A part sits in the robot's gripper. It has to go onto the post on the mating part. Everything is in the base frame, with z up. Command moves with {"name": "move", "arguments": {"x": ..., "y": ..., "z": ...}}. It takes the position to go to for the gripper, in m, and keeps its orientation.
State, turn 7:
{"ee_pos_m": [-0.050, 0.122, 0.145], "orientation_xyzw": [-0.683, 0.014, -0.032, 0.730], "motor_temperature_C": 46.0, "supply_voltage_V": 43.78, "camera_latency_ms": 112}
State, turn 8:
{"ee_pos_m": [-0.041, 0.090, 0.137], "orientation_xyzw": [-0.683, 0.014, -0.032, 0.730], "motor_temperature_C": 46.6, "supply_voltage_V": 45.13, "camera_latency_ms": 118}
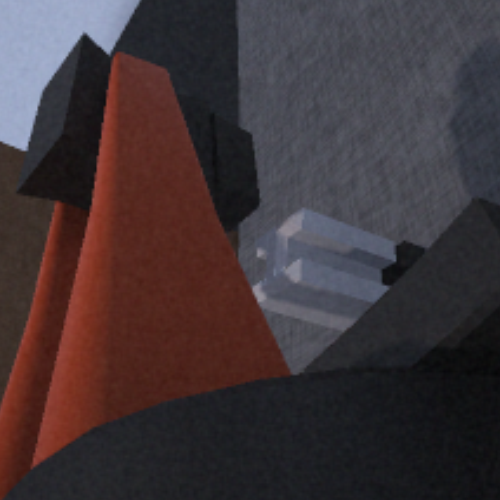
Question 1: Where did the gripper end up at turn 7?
[-0.050, 0.122, 0.145]
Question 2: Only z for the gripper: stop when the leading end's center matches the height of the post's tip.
{"name": "move", "arguments": {"x": -0.041, "y": 0.090, "z": 0.123}}
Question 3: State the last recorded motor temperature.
46.6 C
